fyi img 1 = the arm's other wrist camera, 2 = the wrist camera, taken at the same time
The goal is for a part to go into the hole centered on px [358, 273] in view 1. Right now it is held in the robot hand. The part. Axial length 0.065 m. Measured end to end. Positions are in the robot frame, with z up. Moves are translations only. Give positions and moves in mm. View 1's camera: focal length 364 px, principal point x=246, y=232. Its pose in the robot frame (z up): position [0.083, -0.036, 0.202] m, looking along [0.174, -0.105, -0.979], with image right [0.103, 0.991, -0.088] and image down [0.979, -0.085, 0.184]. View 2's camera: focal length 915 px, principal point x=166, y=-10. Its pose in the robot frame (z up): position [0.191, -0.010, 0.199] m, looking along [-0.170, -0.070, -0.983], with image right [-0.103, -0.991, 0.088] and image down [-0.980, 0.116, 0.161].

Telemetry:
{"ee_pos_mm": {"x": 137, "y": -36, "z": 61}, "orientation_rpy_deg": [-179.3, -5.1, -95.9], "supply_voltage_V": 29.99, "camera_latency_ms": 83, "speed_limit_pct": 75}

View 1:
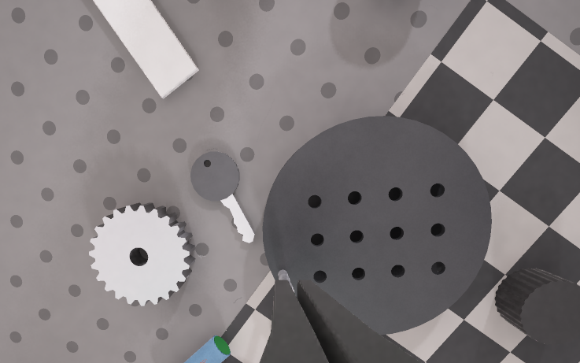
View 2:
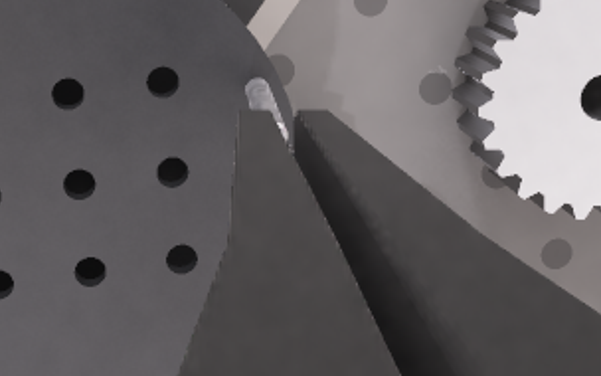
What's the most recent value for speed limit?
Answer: 75%
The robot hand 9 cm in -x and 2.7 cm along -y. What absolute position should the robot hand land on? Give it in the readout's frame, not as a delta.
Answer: {"x": 47, "y": -63, "z": 61}
